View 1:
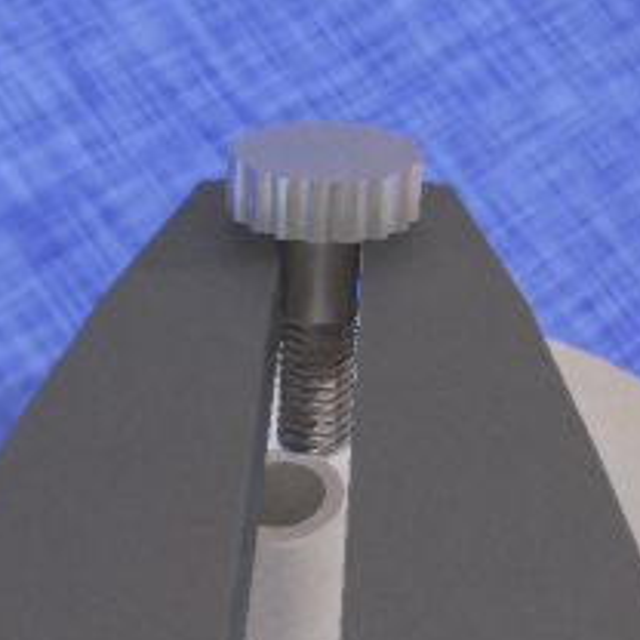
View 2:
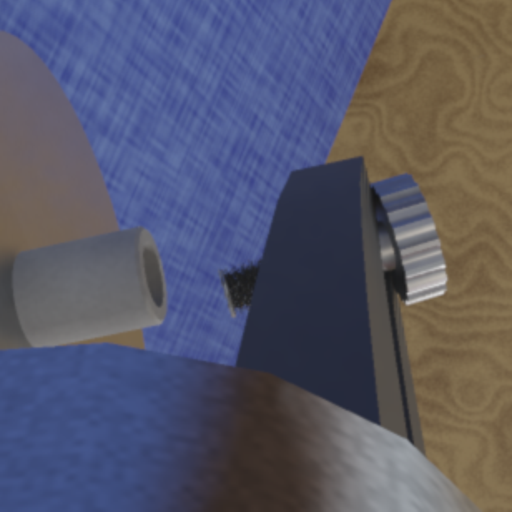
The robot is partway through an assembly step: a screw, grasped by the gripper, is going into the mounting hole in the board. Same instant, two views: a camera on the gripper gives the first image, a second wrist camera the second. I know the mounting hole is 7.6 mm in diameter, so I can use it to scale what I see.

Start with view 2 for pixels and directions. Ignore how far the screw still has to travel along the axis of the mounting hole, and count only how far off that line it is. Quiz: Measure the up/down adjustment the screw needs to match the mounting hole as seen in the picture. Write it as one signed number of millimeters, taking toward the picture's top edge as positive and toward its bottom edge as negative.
+4 mm
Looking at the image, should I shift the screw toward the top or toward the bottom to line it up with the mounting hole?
Shift it toward the top of the image.
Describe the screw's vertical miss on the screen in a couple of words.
Too far down
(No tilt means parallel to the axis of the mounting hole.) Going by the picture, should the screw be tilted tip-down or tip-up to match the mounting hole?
tip-up
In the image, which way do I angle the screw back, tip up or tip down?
Tip up
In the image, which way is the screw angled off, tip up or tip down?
Tip down
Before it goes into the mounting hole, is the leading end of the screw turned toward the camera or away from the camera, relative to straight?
toward
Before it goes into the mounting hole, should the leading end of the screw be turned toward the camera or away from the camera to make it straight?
away
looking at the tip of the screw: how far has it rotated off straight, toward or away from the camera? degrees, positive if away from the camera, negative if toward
-12°
